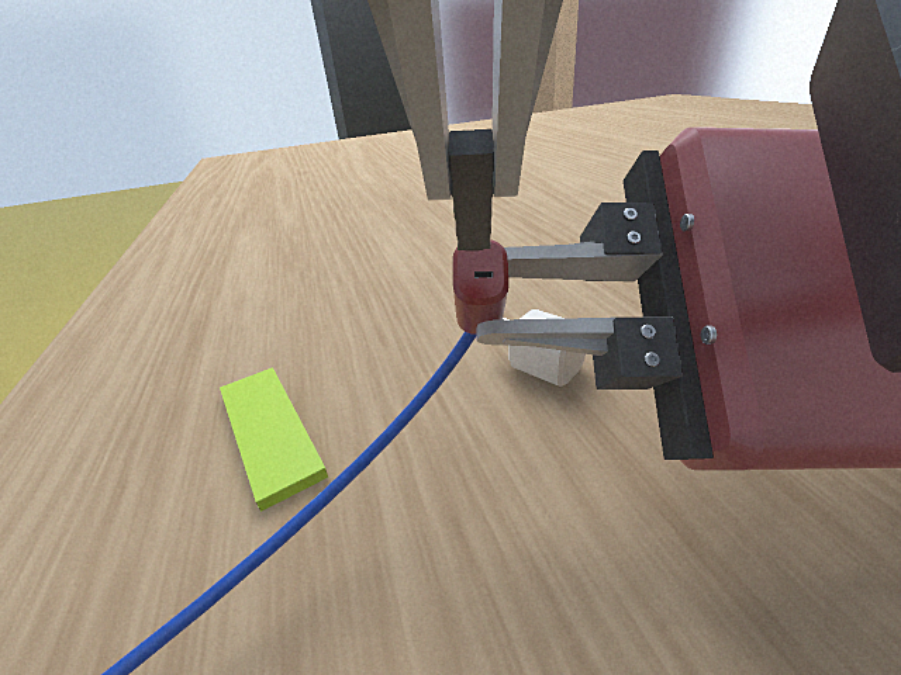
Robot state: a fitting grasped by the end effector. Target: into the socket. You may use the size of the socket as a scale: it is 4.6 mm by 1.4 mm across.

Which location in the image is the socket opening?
(483, 274)
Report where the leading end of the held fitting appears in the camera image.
(474, 248)
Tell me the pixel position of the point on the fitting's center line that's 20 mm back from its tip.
(472, 201)
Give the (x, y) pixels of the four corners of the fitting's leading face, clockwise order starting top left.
(465, 247), (482, 246), (482, 250), (465, 251)
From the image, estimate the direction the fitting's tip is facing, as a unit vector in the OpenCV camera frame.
[0.07, 0.28, 0.96]
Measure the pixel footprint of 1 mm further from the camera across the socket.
3.5
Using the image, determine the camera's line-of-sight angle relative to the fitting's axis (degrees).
27.4
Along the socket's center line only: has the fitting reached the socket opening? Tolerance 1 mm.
no
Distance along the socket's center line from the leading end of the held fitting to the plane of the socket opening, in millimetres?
10.5 mm
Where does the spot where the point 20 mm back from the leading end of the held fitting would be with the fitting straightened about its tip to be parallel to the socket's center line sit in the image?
(474, 200)
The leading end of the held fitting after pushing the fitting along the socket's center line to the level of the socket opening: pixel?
(473, 268)
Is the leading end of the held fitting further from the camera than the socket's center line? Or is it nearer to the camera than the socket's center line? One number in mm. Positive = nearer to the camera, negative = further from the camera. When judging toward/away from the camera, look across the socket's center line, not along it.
-1.9
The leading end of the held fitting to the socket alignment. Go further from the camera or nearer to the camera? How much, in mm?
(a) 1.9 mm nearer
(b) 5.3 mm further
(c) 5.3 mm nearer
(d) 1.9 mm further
a
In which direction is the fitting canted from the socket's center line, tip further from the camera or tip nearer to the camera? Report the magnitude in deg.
0.8° further
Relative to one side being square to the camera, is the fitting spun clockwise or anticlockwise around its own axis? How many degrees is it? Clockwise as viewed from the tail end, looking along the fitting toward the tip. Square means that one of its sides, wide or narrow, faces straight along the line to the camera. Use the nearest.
0.0°
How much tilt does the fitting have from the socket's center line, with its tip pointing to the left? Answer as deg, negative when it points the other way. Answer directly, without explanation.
-0.9
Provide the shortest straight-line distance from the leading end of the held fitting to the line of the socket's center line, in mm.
3.2
